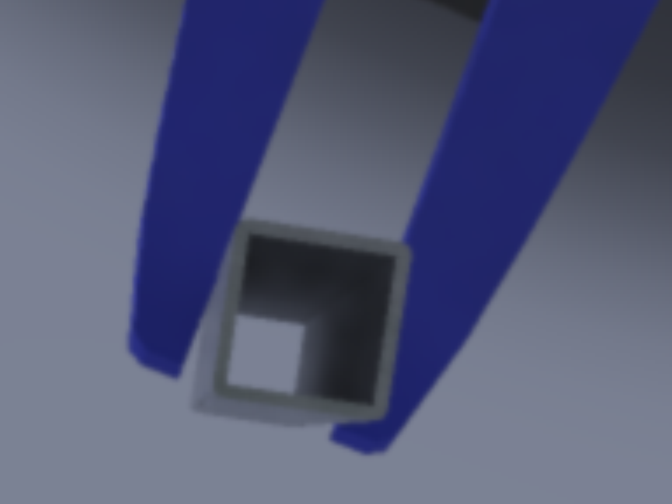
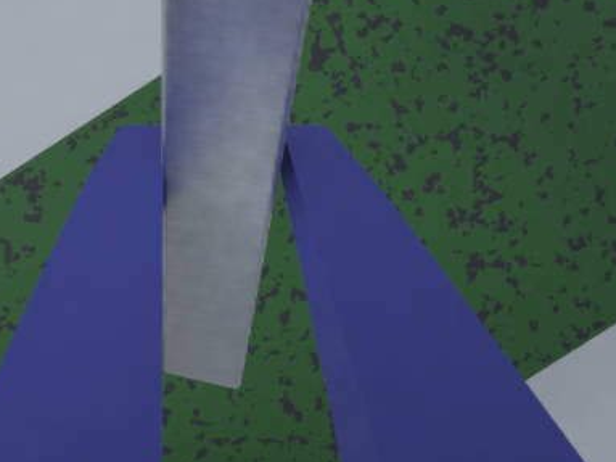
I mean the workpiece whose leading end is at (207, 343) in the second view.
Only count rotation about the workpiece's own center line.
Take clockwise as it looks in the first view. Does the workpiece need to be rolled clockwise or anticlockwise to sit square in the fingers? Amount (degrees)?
13° clockwise

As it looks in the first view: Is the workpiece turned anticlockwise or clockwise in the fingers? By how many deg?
13° anticlockwise

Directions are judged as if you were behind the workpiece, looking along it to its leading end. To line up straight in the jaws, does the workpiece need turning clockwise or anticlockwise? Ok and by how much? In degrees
13° anticlockwise
